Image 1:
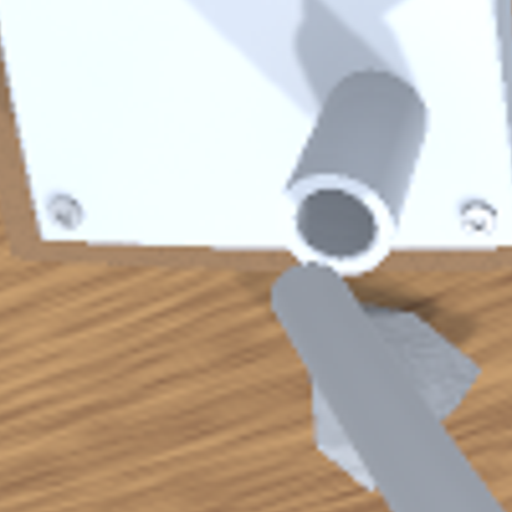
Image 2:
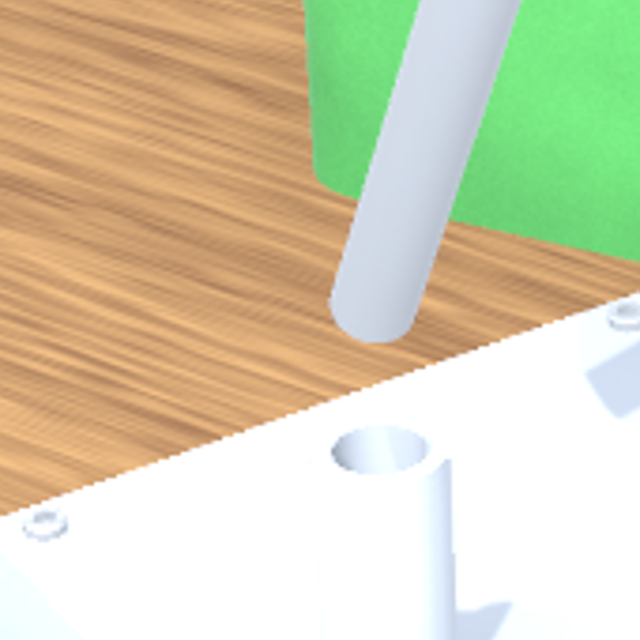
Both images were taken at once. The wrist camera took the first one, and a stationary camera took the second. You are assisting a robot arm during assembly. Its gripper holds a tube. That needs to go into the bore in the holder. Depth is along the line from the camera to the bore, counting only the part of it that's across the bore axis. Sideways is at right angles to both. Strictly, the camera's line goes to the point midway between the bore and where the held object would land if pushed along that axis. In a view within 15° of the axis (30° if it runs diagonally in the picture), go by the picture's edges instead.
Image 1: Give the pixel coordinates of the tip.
(308, 294)

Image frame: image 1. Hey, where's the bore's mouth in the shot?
(334, 225)

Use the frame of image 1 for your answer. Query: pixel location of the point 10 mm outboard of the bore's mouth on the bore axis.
(318, 266)

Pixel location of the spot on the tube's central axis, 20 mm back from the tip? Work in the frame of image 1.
(364, 386)

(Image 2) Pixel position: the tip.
(372, 306)

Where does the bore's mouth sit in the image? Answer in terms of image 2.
(379, 446)

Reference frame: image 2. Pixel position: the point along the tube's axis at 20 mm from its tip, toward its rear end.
(409, 191)

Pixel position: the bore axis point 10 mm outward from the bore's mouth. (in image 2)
(375, 362)

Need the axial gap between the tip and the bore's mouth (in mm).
16.6

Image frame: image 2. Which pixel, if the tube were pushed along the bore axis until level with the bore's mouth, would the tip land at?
(379, 446)

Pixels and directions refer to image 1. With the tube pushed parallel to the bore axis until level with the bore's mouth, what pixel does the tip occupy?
(334, 225)

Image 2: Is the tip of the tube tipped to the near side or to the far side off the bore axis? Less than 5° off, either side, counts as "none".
Far side

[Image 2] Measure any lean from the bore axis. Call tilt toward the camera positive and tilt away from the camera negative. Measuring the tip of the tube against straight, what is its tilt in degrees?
-25°

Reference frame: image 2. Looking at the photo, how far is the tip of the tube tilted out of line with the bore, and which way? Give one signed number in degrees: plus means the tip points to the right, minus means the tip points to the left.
-12°

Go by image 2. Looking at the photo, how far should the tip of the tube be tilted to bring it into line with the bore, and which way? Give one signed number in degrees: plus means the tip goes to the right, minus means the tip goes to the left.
12°

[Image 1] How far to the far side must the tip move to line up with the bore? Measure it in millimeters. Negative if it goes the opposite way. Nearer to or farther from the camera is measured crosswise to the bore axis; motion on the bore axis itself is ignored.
0.0
